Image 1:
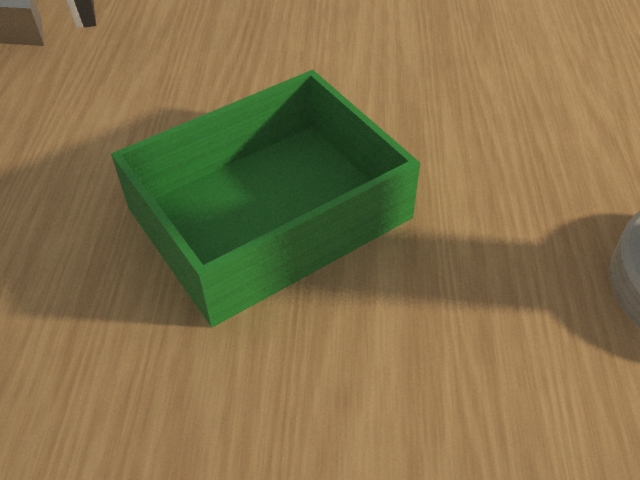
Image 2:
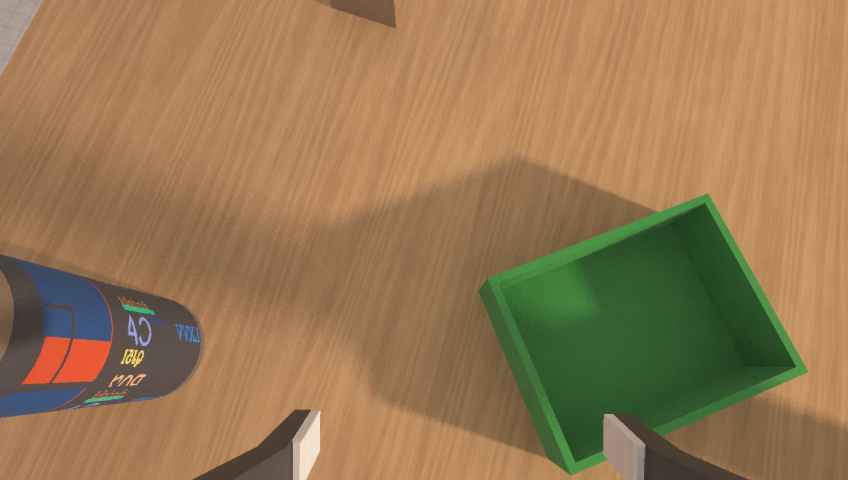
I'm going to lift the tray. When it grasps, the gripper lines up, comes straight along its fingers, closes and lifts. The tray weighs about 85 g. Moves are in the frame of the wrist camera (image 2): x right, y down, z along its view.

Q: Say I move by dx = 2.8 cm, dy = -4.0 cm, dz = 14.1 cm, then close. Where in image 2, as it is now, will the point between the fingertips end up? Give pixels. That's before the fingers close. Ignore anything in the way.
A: (494, 252)

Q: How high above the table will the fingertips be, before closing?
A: 2.0 cm

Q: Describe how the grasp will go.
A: A finger hits the tray on the way in.

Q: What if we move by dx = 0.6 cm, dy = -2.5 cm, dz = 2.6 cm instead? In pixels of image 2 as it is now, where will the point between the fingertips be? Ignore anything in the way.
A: (474, 311)

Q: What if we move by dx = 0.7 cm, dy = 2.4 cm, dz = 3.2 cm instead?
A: (477, 471)

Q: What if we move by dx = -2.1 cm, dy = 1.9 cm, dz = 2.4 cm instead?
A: (383, 467)
